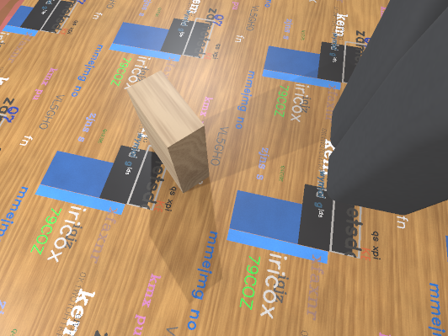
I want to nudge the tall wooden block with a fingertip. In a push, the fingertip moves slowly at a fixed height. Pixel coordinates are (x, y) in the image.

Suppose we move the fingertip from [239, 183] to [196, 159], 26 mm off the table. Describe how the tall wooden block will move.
It slides along with almost no turn.
